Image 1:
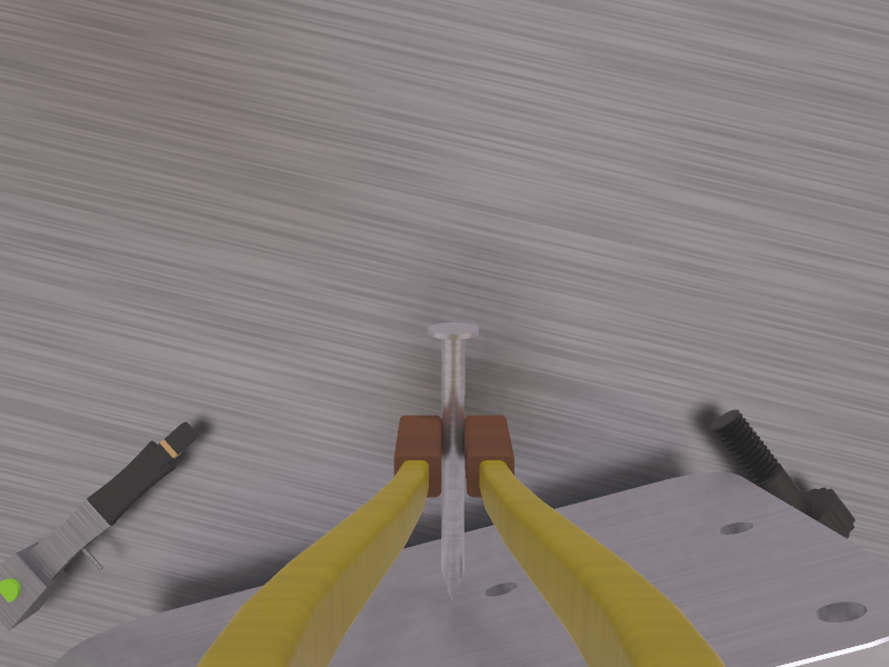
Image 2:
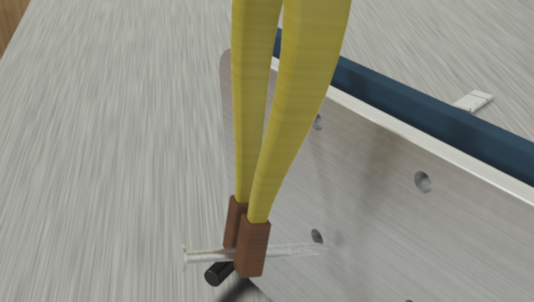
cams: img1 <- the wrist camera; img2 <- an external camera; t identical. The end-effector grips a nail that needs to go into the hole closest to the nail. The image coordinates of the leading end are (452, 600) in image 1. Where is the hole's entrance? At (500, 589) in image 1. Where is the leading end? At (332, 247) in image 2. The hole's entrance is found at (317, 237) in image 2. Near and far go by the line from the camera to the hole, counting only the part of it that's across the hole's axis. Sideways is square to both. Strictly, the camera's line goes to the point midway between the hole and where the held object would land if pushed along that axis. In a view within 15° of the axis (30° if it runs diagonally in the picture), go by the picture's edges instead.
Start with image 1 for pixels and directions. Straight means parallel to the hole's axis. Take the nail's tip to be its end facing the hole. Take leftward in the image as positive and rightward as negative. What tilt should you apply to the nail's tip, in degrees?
-14.1°
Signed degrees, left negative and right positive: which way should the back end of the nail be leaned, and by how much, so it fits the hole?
-14.1°
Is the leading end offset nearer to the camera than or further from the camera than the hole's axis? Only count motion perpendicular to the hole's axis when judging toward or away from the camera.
Nearer
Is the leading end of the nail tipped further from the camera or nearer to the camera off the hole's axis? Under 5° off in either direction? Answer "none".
Further
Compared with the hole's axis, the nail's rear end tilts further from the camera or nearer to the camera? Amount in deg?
14.3° nearer
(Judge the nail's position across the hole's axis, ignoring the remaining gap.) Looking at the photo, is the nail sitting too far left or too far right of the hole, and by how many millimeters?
Too far left, 10.3 mm
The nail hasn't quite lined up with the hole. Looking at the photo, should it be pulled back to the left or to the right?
It should be pulled back to the right.
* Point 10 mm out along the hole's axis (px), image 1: (488, 544)
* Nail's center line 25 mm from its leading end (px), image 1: (453, 489)
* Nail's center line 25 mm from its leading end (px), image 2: (270, 251)
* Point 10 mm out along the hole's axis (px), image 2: (296, 247)
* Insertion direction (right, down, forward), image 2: [0.81, -0.32, 0.48]
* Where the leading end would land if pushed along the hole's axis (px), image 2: (334, 246)
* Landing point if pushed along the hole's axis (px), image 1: (453, 604)
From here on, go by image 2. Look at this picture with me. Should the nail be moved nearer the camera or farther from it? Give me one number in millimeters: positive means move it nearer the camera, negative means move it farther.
-8.5 mm
